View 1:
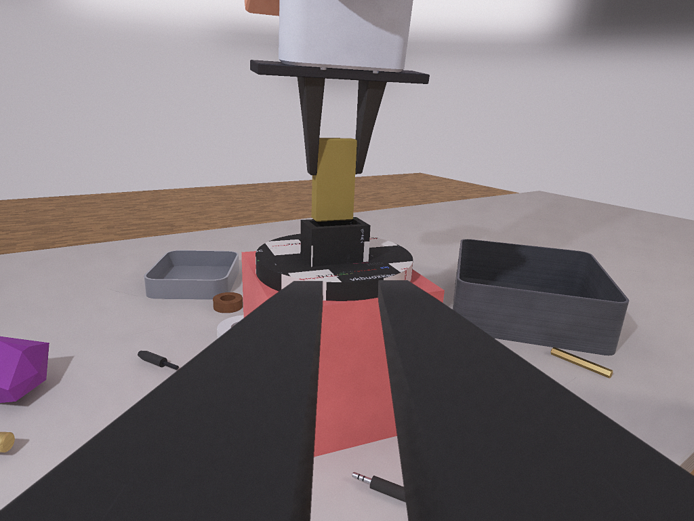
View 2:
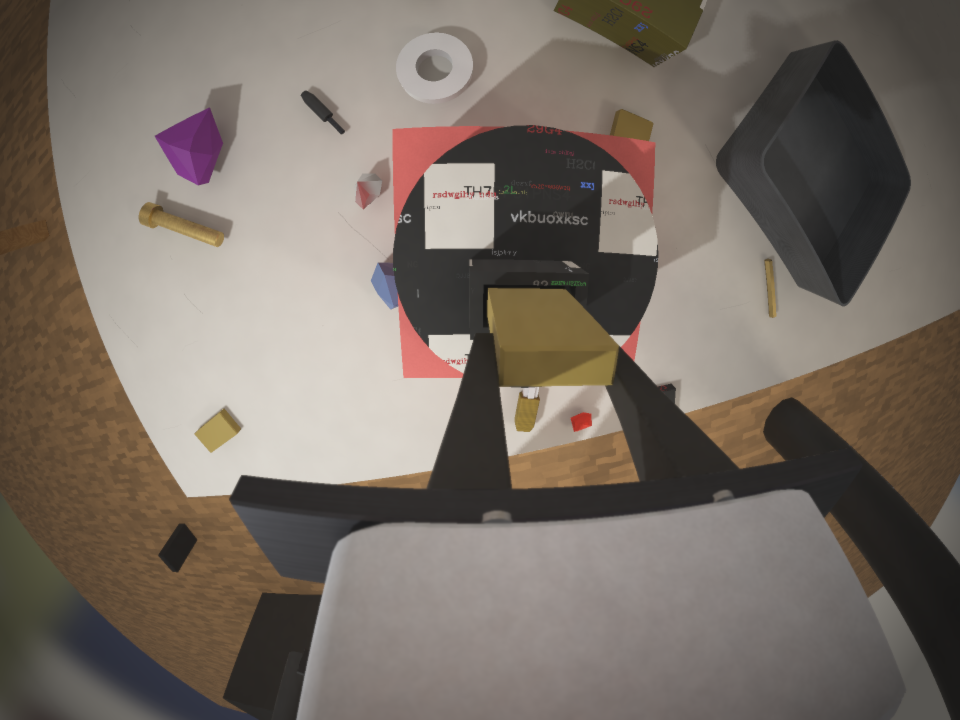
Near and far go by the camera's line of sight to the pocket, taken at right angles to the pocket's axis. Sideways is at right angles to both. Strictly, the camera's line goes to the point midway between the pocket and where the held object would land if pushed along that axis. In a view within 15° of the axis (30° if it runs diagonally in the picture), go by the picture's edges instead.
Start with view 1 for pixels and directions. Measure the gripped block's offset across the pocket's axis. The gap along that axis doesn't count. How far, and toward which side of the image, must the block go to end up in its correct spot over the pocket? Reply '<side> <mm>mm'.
right 2.2mm

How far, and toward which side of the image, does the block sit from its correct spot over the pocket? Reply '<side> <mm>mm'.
left 2.2mm

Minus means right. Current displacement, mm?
2.2 mm

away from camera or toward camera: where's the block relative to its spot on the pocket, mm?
away from camera, 1.7 mm

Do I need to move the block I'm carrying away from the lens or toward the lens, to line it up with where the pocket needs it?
I need to move it toward the lens.
